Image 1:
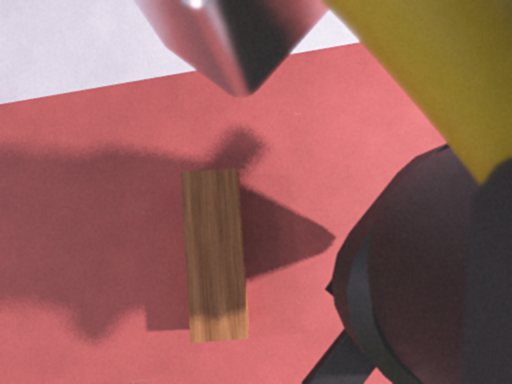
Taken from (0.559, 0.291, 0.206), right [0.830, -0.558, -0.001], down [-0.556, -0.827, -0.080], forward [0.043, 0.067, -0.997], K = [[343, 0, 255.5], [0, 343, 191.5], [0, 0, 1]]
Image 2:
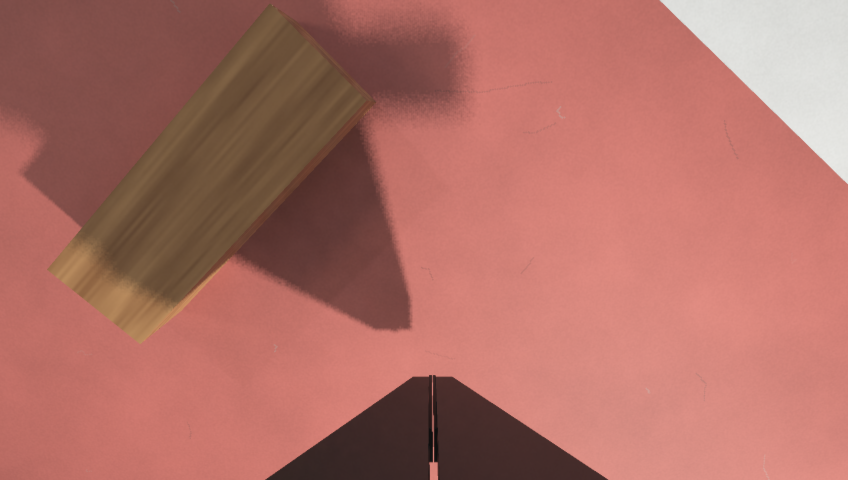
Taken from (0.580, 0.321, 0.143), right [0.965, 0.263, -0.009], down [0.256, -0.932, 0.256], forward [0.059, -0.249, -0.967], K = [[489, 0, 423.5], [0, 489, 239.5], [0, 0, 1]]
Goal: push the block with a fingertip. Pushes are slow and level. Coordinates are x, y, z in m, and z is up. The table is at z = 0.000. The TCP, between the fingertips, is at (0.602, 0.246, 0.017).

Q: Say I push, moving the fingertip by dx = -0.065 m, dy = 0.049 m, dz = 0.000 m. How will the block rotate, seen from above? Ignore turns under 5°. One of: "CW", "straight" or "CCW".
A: CCW
